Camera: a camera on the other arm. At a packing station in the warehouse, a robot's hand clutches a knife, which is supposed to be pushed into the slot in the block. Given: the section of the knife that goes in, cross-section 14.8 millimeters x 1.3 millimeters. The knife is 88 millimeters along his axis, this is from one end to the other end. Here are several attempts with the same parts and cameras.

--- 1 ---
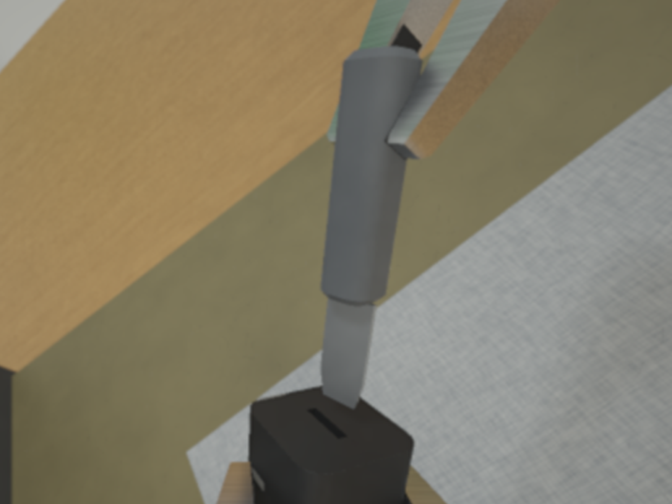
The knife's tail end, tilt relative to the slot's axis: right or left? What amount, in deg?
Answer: right, 0.3°
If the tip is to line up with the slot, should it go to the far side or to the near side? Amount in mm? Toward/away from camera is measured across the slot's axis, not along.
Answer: near side, 2 mm
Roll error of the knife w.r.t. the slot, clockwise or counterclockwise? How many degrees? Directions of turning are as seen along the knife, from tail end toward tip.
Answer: counterclockwise, 16.6°
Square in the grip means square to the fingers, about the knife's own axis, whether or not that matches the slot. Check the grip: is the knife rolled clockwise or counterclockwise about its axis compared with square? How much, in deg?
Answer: counterclockwise, 16.6°
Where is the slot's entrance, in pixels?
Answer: (326, 422)

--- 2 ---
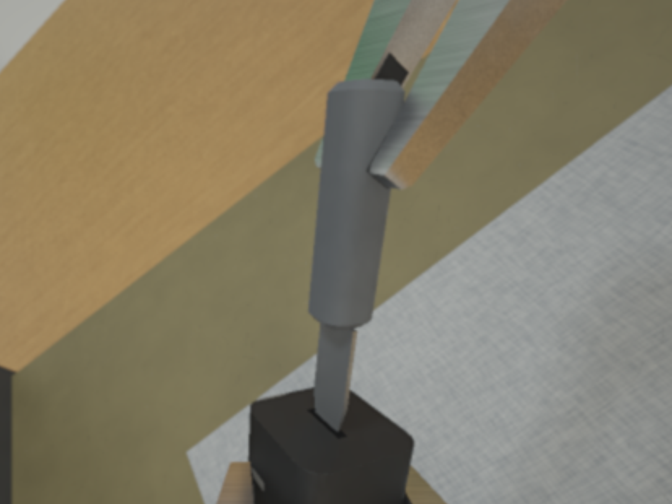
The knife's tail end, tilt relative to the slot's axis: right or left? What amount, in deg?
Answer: right, 0.2°
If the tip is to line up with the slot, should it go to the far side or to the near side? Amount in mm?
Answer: 0 mm
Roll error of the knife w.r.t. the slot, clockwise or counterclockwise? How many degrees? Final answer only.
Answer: 0.0°
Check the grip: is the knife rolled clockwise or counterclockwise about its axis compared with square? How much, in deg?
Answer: counterclockwise, 0.6°
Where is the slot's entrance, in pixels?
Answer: (326, 422)

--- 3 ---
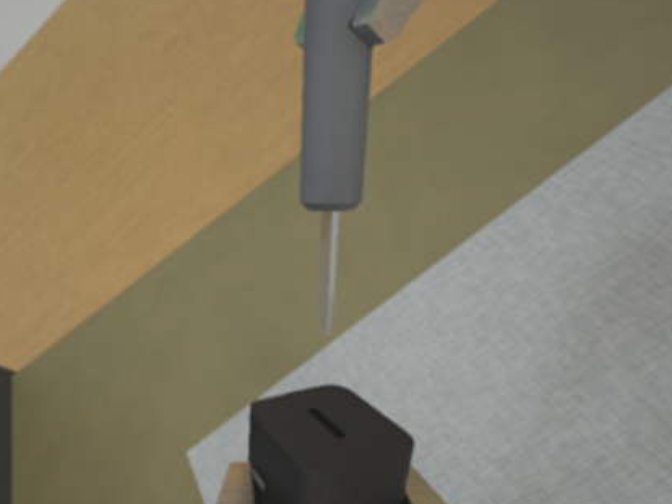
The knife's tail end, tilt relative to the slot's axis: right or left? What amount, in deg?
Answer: left, 2.9°
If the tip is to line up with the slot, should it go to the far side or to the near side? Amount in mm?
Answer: near side, 1 mm
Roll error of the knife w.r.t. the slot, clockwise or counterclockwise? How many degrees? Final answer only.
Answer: clockwise, 23.3°
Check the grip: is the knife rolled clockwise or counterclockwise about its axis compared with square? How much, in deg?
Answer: clockwise, 23.3°
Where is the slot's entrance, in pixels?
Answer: (326, 422)

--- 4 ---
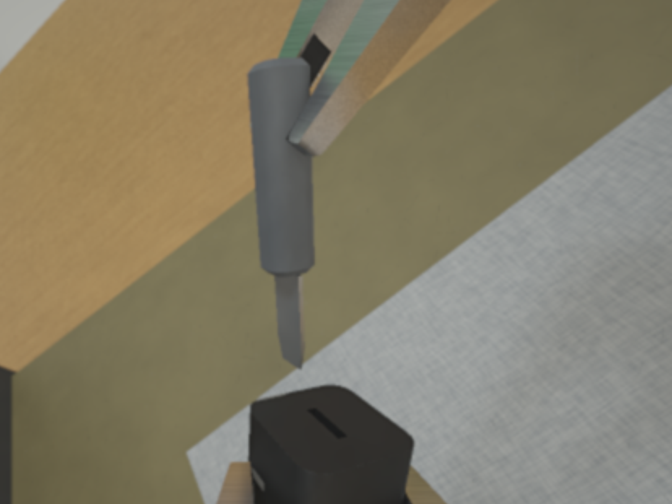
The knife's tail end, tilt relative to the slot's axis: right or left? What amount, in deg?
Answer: left, 6.3°
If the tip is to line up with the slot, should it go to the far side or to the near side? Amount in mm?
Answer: near side, 22 mm
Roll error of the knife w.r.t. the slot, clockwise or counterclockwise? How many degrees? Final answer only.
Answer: counterclockwise, 1.0°
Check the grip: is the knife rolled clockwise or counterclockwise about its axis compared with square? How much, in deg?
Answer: counterclockwise, 1.8°
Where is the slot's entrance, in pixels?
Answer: (326, 422)

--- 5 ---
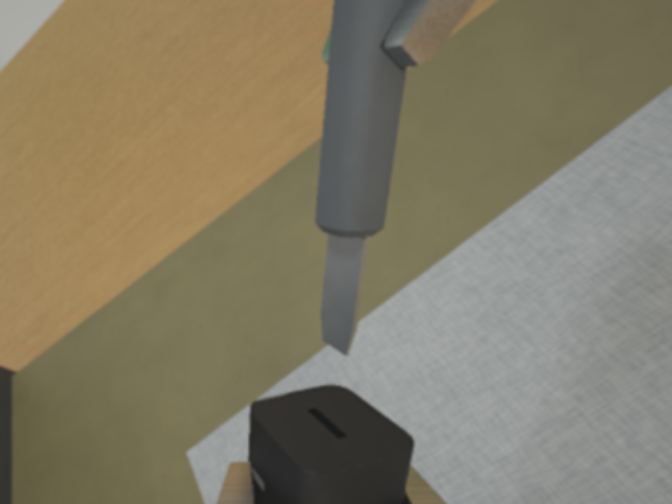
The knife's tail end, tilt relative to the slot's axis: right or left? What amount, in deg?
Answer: 0.0°
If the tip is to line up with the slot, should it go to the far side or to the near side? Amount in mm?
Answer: 0 mm
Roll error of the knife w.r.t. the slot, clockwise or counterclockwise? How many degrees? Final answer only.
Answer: 0.0°
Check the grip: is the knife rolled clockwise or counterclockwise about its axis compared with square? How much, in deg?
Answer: 0.0°
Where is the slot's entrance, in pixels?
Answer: (326, 422)

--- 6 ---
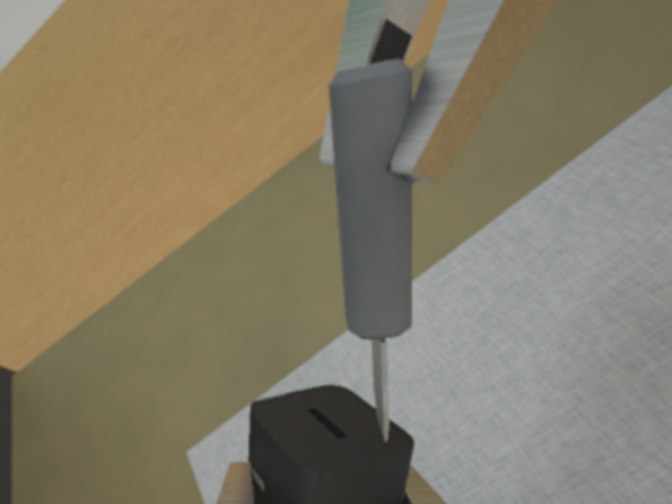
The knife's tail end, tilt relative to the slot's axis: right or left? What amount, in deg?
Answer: left, 9.2°
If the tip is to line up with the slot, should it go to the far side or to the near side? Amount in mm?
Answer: far side, 4 mm
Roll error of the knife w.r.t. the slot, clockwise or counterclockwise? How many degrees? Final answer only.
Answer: clockwise, 28.7°
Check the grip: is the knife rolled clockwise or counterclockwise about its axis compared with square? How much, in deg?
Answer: clockwise, 28.7°
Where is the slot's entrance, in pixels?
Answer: (326, 422)
